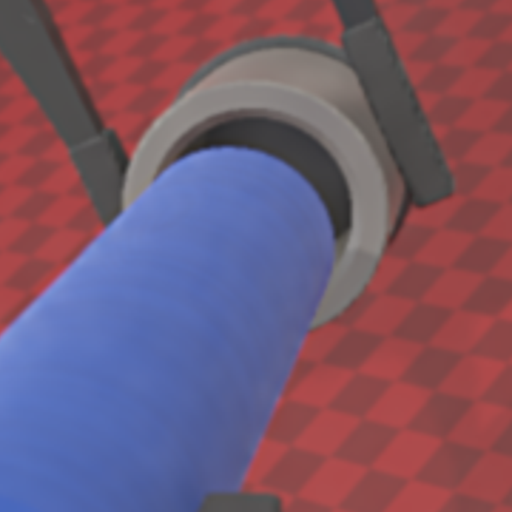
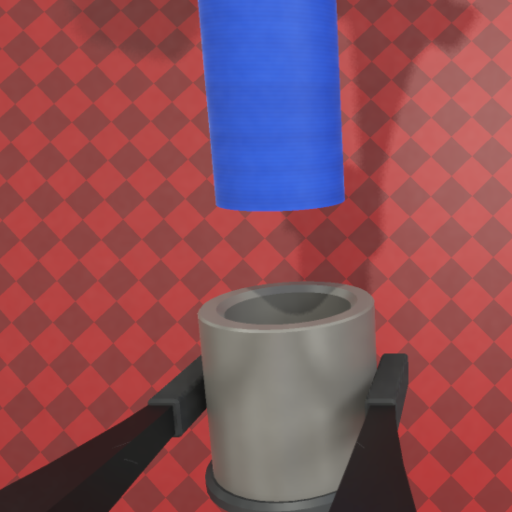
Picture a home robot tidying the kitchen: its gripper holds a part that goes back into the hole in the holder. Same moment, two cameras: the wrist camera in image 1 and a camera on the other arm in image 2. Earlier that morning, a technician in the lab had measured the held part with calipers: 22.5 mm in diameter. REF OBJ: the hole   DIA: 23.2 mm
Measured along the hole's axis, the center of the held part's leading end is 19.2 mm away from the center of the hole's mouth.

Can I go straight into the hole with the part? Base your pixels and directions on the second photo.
Yes. It's lined up and straight, so slide it straight in.
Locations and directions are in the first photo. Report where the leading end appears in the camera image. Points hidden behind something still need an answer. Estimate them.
(233, 248)
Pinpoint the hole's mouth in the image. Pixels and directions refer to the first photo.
(256, 213)
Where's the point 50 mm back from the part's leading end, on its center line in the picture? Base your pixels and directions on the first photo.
(150, 371)
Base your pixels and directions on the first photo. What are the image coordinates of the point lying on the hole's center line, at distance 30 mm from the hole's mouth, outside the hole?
(218, 270)
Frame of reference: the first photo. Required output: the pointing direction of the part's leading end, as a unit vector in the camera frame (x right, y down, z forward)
[-0.01, -0.24, 0.97]
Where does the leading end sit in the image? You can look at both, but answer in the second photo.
(281, 201)
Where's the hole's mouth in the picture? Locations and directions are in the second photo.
(288, 302)
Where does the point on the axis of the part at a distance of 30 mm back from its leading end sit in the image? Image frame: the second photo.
(270, 27)
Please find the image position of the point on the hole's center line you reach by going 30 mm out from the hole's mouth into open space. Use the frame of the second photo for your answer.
(277, 140)
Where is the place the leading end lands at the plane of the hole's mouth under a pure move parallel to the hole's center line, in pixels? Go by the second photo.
(288, 302)
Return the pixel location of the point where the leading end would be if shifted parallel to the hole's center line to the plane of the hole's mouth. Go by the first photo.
(256, 213)
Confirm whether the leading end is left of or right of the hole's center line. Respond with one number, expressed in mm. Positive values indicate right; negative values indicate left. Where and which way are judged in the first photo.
0.0
